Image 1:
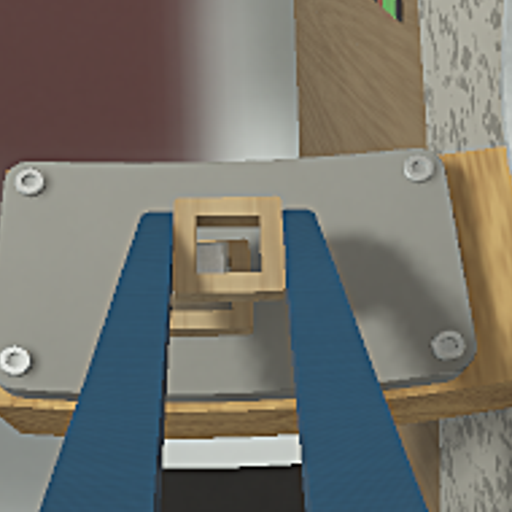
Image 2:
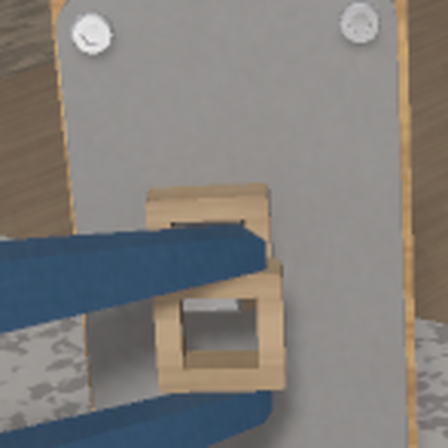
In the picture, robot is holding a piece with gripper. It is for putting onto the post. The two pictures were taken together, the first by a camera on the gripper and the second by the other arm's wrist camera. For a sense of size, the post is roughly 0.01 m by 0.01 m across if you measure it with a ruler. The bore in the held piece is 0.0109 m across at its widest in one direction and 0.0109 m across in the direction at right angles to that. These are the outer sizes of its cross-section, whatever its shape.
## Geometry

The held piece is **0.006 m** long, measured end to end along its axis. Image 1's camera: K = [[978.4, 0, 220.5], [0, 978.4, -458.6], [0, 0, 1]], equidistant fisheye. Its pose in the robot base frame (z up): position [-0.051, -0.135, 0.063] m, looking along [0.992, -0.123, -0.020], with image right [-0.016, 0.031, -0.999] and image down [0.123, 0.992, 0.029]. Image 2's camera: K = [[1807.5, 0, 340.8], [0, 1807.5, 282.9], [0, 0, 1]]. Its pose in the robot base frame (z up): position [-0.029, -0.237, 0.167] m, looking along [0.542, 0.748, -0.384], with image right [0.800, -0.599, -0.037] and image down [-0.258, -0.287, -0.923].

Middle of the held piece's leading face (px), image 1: (228, 255)
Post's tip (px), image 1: (198, 266)
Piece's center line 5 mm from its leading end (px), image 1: (228, 246)
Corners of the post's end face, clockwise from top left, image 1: (173, 245), (222, 244), (224, 287), (173, 288)
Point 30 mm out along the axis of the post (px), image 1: (191, 204)
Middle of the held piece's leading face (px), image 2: (221, 316)
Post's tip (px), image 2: (206, 283)
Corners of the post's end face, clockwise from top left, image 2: (175, 257), (233, 255), (237, 309), (179, 311)
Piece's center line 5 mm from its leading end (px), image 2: (220, 330)
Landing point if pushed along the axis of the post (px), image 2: (221, 315)
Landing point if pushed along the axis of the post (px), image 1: (228, 255)
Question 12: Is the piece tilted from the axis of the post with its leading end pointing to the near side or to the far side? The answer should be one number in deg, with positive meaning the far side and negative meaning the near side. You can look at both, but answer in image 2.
0
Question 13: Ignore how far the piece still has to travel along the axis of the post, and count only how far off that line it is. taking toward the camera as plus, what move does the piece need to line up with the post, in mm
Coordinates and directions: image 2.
+4.7 mm
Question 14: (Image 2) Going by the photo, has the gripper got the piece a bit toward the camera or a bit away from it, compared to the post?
A bit away from the camera, 4.7 mm.
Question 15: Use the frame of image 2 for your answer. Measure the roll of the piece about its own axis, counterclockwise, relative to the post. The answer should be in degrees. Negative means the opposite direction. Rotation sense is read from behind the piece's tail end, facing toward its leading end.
-1
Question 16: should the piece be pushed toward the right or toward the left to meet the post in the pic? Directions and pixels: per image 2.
toward the left
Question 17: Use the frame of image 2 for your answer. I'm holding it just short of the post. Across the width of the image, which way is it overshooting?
To the right.
